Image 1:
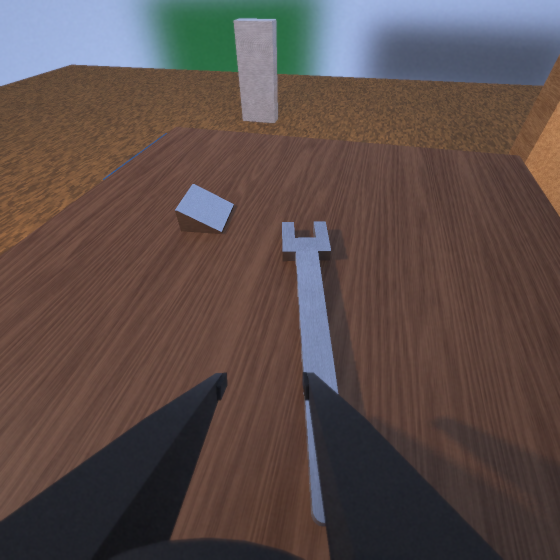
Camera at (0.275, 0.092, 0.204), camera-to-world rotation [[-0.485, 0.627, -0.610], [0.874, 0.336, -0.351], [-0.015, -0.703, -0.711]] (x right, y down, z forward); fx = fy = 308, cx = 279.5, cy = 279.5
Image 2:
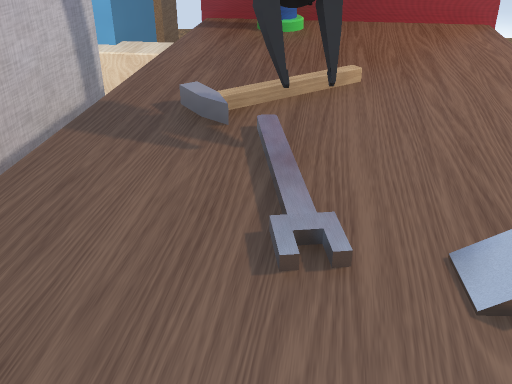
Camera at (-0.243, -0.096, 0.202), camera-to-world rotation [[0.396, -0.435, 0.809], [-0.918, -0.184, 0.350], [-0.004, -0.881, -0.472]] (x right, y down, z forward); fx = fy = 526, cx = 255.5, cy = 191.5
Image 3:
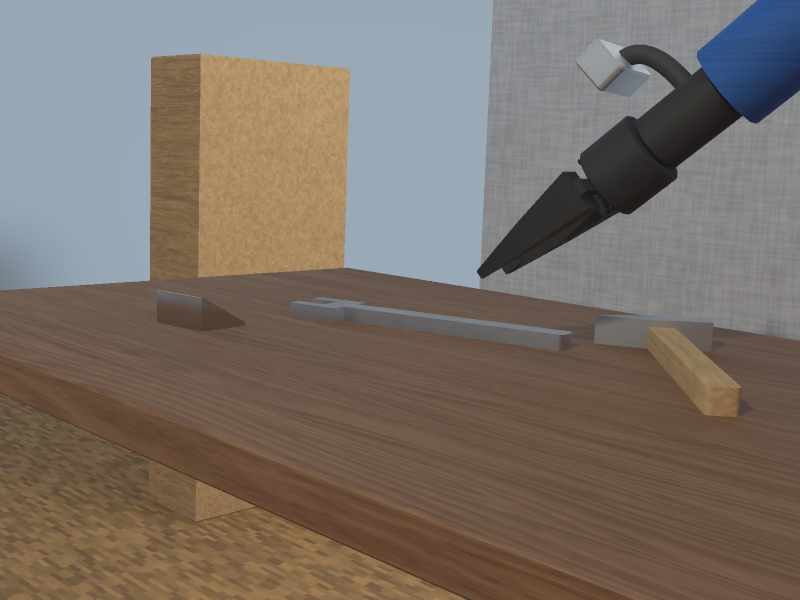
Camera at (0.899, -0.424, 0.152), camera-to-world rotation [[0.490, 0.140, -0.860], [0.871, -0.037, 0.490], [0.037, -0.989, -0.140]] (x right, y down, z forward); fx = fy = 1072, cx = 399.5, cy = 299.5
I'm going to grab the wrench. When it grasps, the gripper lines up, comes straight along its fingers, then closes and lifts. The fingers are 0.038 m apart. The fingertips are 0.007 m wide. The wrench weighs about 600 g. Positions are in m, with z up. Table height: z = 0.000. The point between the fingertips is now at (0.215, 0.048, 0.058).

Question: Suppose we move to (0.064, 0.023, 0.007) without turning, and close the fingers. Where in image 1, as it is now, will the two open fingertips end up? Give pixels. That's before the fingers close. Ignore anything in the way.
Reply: (306, 262) and (346, 262)

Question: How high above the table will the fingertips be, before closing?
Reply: 0.007 m

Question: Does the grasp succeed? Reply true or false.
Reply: false
